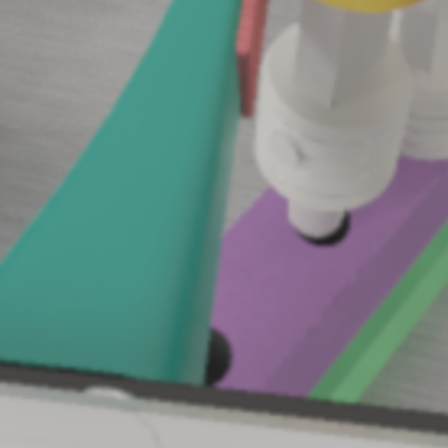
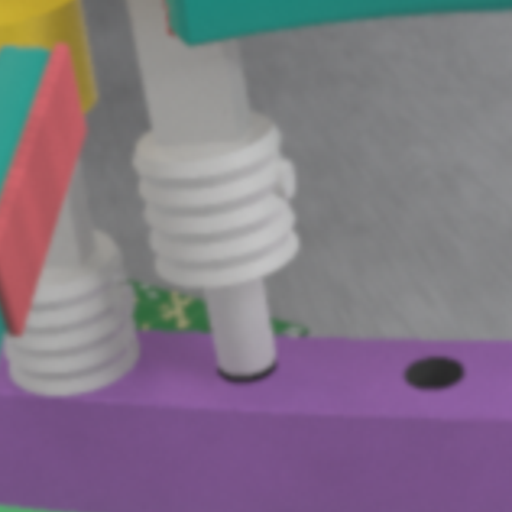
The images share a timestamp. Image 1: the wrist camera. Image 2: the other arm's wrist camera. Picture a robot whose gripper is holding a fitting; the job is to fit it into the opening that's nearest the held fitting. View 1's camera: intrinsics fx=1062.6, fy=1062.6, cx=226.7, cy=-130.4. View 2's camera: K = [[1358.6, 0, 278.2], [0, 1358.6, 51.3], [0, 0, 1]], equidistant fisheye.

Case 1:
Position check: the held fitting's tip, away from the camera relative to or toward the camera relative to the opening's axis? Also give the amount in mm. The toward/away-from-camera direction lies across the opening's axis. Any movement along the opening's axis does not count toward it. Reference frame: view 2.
Toward, 1 mm
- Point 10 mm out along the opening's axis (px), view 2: (239, 315)

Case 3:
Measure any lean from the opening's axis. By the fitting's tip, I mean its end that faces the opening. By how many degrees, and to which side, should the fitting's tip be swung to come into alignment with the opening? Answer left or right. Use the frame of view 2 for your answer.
2 degrees, left

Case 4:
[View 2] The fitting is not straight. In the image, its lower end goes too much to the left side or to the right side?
right
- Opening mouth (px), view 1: (322, 220)
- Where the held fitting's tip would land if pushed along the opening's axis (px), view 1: (314, 219)
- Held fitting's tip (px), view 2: (247, 360)
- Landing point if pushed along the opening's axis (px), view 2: (249, 371)
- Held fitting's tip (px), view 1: (314, 212)
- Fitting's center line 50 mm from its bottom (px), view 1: (346, 22)
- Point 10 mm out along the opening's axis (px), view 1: (324, 189)
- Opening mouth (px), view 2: (247, 367)
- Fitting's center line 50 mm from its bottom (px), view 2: (191, 68)
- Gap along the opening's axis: 2 mm

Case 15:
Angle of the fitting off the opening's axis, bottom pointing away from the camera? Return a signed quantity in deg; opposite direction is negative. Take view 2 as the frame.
-3

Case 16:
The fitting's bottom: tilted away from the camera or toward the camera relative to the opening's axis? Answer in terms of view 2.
Toward
